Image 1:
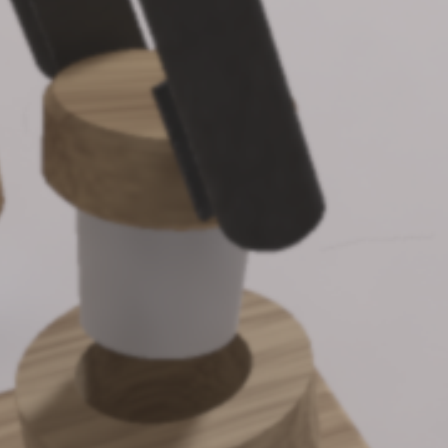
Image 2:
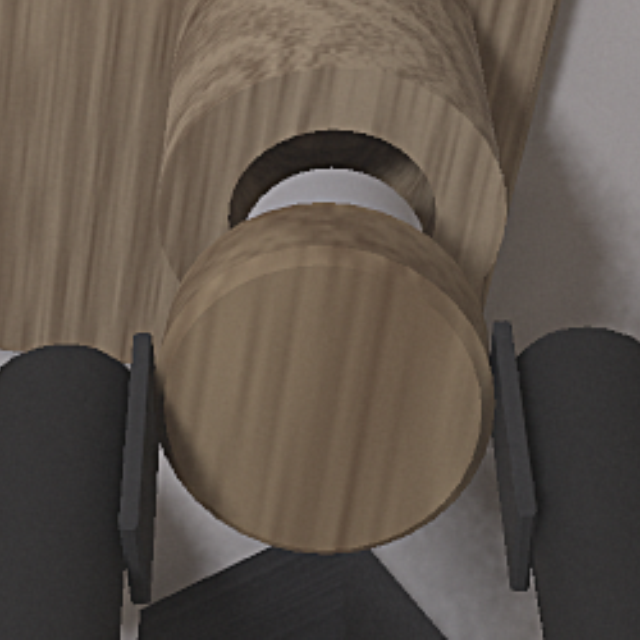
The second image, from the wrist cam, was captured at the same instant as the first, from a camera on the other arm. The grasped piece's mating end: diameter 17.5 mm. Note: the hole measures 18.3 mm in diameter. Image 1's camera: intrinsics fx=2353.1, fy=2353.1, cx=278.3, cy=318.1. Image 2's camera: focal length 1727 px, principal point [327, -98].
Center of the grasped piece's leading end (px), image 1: [159, 320]
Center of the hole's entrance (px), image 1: [163, 367]
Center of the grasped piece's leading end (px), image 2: [332, 255]
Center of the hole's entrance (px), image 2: [332, 217]
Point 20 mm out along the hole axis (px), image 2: [339, 372]
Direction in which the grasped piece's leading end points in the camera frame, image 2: [0.03, -0.25, 0.97]
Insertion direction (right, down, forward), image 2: [-0.02, -0.44, 0.90]
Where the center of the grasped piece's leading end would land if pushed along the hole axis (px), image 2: [331, 214]
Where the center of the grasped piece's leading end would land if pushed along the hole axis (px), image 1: [165, 366]

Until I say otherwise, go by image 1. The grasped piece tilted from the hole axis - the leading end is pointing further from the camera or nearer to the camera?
Nearer

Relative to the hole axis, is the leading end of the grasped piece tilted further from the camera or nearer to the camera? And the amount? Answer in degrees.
8° nearer

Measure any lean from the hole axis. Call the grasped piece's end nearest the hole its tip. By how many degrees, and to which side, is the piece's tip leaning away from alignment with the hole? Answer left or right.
10 degrees, left

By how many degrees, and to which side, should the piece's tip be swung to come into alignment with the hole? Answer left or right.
10 degrees, right

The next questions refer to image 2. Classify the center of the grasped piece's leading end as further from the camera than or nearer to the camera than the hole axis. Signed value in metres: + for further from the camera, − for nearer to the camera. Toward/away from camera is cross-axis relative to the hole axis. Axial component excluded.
-0.0003
